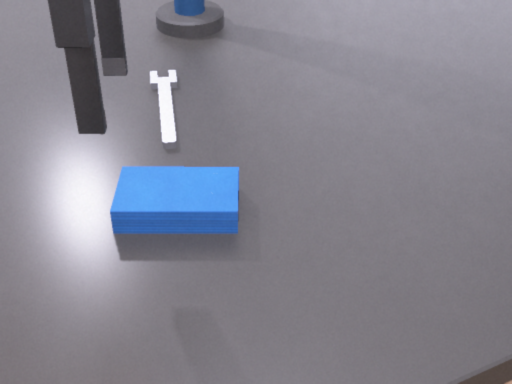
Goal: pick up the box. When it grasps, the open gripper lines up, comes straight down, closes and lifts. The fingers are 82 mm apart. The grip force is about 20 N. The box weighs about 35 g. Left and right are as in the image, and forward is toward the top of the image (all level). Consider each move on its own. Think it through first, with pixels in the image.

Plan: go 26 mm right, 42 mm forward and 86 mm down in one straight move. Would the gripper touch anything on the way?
Path of the gripper's tip: [105, 100] to [156, 164]
Height above the table: 102 mm to 16 mm
After 94 mm, a finger hits the box at [157, 188].
Answer: Yes.

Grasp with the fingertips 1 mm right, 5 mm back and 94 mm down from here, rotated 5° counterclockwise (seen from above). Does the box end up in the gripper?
Open fingertips: [123, 175] and [113, 235]
Their height above the table: 9 mm
Way in: clear.
The fingers overlap it by 14 mm from their tips.
Width at the pads: 63 mm
Once gripped, the pads press on it head-on.
Weight: about 35 g
Center of mass: [178, 198], 47 mm horizontally from the middle of where it's gripped
The pads can hold that.
Answer: Yes

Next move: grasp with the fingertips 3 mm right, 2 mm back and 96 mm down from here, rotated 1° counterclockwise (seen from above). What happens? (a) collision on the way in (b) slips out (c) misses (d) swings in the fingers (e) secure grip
Open fingertips: [129, 175] and [114, 234]
Their height above the table: 7 mm
Way in: clear.
The fingers overlap it by 16 mm from their tips.
Width at the pads: 63 mm
Once gripped, the pads press on it head-on.
Weight: about 35 g
Center of mass: [178, 198], 47 mm horizontally from the middle of where it's gripped
The pads can hold that.
Answer: e

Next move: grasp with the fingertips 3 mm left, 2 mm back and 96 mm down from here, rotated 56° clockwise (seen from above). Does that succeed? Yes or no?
Open fingertips: [68, 220] and [159, 188]
Their height above the table: 6 mm
Way in: a finger hits the box at [153, 168].
Answer: No

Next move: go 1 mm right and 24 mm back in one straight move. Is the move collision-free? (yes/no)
Path of the gripper's tip: [105, 100] to [100, 116]
Height above the table: 102 mm to 102 mm
Nothing is in the way.
Answer: yes

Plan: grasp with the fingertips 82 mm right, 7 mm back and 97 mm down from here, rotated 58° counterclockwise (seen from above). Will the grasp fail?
Open fingertips: [177, 192] and [258, 225]
Their height above the table: 5 mm
Way in: a finger hits the box at [169, 181].
Answer: Yes
